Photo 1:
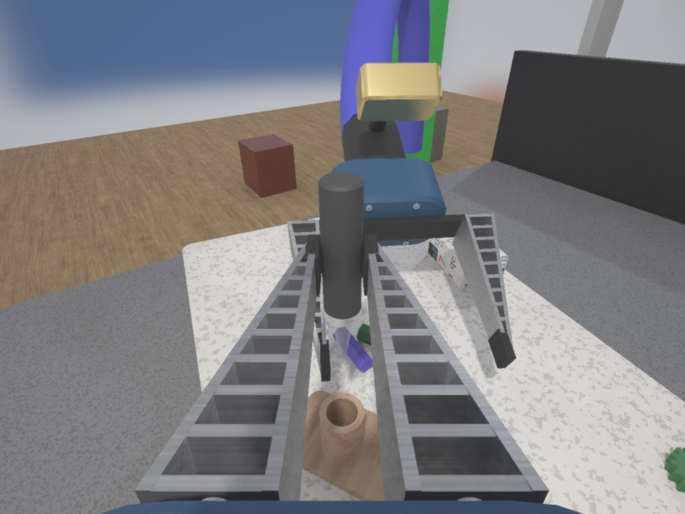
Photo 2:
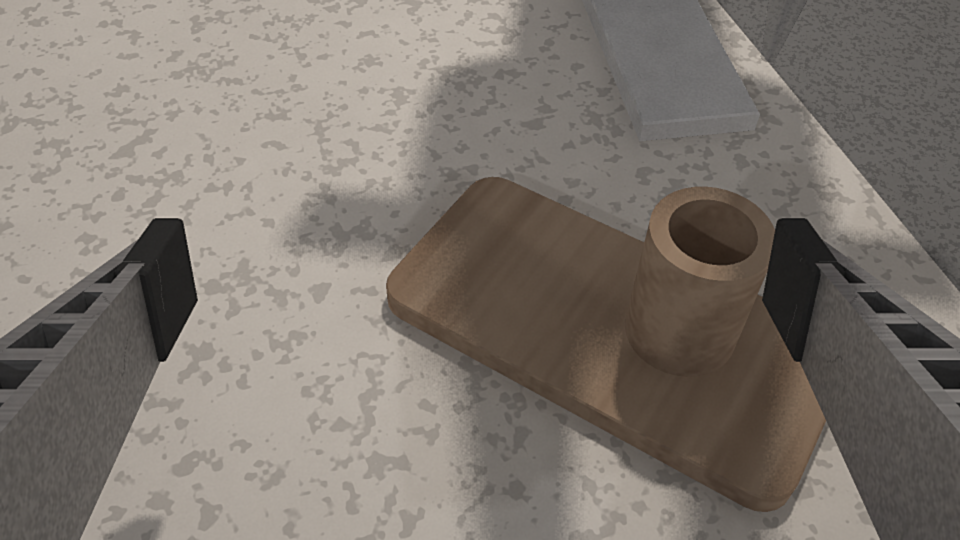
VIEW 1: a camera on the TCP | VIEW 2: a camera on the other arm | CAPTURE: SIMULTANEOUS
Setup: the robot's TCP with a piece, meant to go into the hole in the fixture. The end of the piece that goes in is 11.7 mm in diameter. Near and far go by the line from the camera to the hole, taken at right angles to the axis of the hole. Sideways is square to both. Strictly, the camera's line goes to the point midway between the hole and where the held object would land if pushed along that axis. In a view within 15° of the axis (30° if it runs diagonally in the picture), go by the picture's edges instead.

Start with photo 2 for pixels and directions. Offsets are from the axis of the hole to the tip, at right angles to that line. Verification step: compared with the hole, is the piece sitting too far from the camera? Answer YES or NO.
NO
